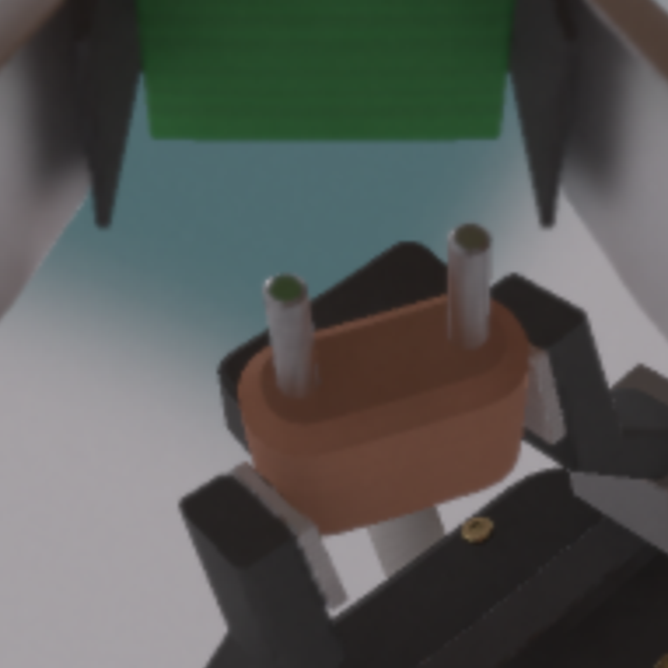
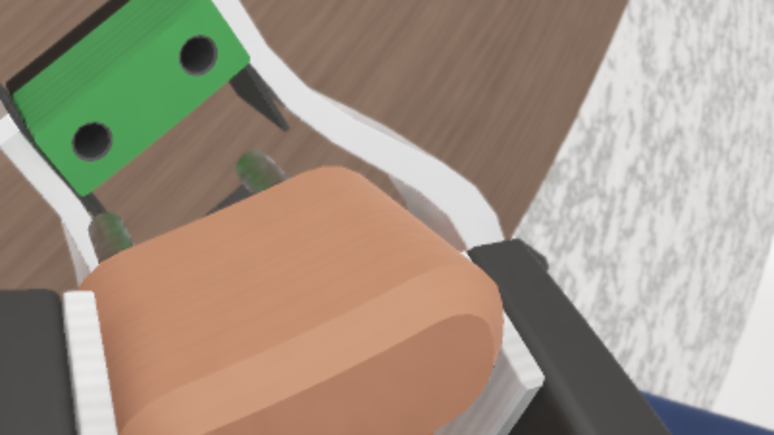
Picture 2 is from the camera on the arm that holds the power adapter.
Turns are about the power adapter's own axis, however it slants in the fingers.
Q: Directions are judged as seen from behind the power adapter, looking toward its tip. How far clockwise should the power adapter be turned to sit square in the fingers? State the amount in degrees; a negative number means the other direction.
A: 22
